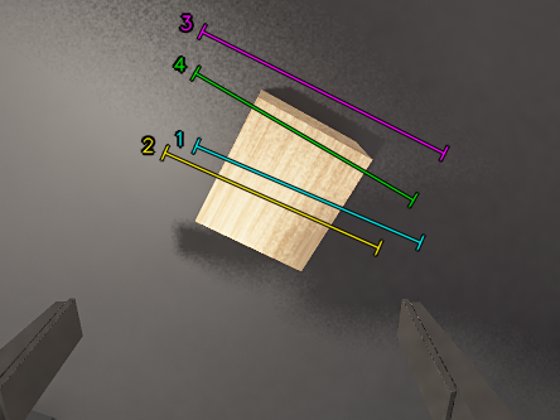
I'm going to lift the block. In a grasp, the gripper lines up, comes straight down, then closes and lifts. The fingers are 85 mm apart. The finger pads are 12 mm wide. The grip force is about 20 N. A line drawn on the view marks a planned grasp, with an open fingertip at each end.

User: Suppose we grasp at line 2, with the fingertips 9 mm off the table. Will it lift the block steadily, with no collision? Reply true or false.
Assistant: true
